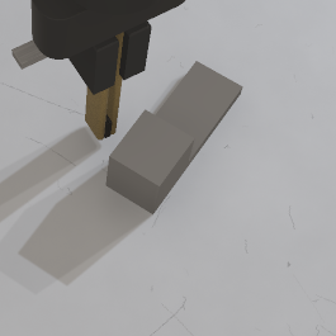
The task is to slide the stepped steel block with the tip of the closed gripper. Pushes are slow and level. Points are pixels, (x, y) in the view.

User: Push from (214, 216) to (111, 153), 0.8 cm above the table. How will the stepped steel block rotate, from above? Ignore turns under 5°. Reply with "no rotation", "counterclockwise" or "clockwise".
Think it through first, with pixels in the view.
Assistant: In the view, it goes mostly left.
The center of mass is at (161, 148). Projected to the push's height, it's at (160, 154).
The push's line passes below the center of mass.
Pushing left, below the center of mass, turns it clockwise.
Answer: clockwise
